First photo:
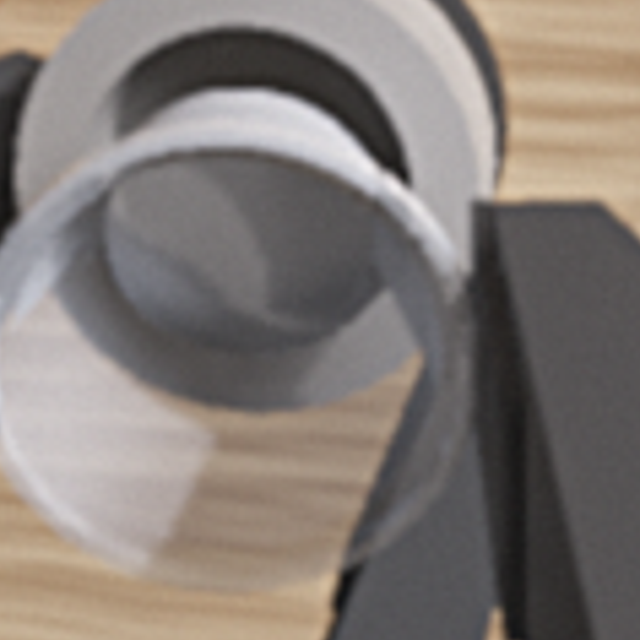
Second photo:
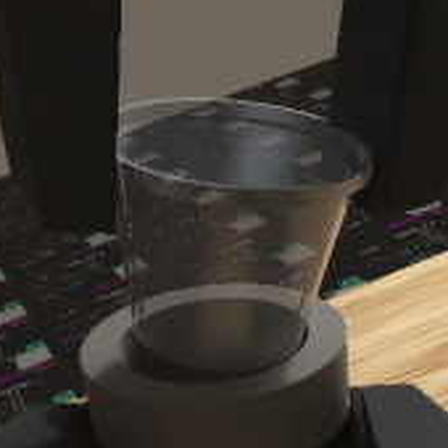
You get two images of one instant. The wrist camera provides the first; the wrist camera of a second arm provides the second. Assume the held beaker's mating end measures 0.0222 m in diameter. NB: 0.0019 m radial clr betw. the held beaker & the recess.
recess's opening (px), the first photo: (244, 193)
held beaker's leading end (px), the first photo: (240, 230)
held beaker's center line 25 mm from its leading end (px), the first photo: (225, 370)
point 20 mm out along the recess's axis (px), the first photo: (186, 270)
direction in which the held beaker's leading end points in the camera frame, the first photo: [0.03, -0.41, 0.91]
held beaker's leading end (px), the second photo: (217, 329)
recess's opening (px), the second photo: (212, 337)
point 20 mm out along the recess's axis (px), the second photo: (195, 193)
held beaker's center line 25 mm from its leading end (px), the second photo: (233, 142)
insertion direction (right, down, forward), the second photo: [0.09, 0.84, 0.54]
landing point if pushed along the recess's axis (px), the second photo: (219, 344)
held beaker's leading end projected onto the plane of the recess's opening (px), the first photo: (246, 222)
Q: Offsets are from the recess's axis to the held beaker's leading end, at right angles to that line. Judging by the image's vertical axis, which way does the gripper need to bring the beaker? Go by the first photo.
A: Up
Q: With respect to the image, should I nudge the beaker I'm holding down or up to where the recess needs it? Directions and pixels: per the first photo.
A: up
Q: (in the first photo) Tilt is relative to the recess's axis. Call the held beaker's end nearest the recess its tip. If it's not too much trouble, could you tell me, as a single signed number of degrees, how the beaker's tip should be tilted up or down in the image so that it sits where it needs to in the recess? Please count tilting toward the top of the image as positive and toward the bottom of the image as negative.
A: -5°
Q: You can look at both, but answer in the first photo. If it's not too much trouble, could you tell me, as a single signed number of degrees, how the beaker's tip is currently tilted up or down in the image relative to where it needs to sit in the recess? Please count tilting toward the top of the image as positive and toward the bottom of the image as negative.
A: +5°
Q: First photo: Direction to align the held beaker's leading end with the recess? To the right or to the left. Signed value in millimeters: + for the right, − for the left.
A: -0.1
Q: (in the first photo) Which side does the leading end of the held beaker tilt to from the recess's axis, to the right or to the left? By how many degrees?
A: left, 9°
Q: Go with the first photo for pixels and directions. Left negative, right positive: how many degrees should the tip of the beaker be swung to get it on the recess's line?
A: 9°
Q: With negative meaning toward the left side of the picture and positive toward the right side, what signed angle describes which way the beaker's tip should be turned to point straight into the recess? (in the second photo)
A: +10°
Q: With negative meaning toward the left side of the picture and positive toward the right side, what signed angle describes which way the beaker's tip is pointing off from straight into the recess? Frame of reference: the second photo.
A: -10°
